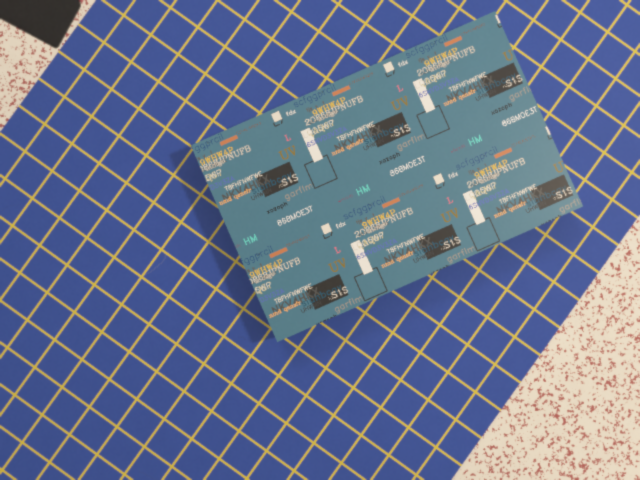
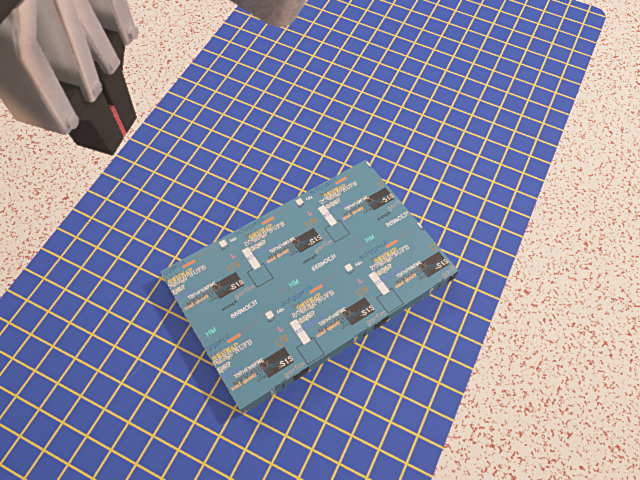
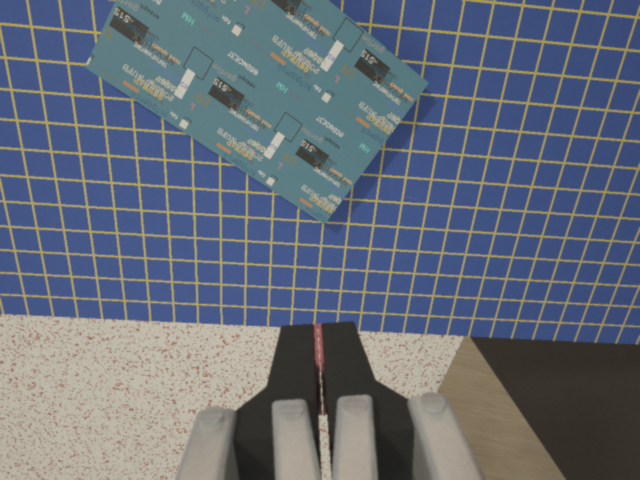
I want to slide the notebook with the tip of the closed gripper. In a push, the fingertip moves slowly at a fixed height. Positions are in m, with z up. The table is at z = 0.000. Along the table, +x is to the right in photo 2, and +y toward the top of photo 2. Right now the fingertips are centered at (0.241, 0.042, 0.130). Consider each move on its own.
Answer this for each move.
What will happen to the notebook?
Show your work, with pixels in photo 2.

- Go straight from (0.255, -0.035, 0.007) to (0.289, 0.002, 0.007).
Center of mass: (309, 275)
Path: (183, 403) to (253, 333)
Looking along the push, its line passes 0.001 m right of the center of mass.
That leaves almost no lever to turn it.
Answer: It slides along with almost no turn.

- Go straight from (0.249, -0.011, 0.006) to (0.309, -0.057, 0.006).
Center of mass: (309, 275)
Path: (176, 357) to (286, 446)
Looking along the push, its line passes 0.081 m right of the center of mass.
Pushing on the right turns it counterclockwise.
Answer: It slides, and turns counterclockwise by about 15° (seen from above).

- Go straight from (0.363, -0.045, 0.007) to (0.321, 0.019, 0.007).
Center of mass: (309, 275)
Path: (394, 423) to (311, 303)
Looking along the push, its line passes 0.009 m left of the center of mass.
Pushing on the left turns it clockwise.
Answer: It slides, and turns clockwise by about 5° (seen from above).
